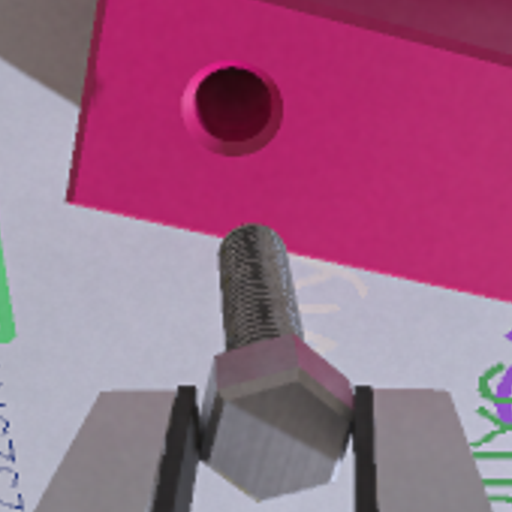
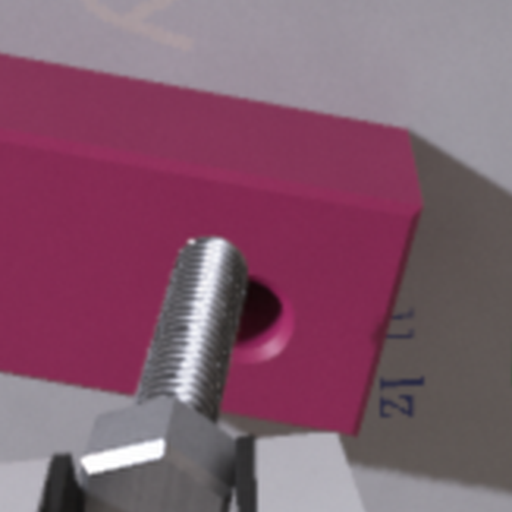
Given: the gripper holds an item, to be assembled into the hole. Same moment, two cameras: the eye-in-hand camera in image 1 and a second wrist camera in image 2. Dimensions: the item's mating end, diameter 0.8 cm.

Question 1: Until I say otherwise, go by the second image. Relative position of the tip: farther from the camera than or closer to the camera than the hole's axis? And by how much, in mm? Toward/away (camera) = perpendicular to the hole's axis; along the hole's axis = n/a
11.7 mm closer
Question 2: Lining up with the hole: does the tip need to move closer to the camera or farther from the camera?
Farther
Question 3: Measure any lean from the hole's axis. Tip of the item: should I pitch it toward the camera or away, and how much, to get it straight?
Away, 6.1°
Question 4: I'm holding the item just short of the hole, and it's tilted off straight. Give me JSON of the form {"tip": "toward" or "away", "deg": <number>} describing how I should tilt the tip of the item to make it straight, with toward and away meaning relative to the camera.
{"tip": "away", "deg": 6.1}
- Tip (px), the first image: (252, 253)
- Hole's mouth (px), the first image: (232, 109)
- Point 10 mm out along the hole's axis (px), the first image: (230, 146)
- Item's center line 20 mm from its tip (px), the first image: (263, 336)
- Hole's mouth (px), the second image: (245, 319)
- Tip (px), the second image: (211, 268)
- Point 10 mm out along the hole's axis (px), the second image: (241, 360)
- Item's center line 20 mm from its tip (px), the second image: (184, 377)
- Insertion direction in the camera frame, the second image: [0.08, -0.56, 0.83]
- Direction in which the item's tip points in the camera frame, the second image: [0.14, -0.63, 0.76]
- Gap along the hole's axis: 12.0 mm
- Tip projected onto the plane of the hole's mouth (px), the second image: (218, 223)
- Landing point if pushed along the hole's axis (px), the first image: (252, 204)
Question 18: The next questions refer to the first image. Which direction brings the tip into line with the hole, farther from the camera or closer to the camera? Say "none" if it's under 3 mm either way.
Closer
